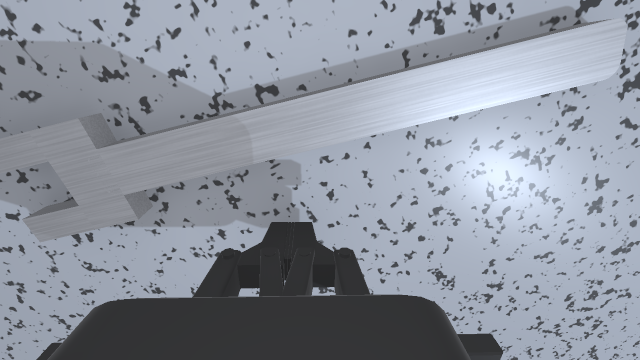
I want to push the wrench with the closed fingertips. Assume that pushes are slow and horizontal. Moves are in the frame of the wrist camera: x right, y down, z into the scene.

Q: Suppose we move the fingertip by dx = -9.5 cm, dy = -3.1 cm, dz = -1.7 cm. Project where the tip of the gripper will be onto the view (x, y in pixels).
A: (51, 162)

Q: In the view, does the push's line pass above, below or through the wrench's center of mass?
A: Below it

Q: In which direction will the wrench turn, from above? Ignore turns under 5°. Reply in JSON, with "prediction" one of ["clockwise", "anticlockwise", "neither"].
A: {"prediction": "clockwise"}
